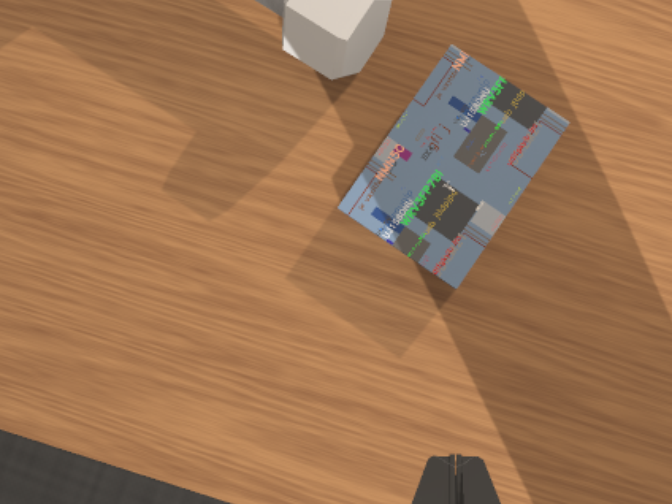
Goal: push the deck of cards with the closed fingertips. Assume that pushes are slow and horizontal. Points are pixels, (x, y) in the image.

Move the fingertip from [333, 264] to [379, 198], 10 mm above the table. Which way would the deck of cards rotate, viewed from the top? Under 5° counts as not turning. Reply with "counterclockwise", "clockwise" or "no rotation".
clockwise
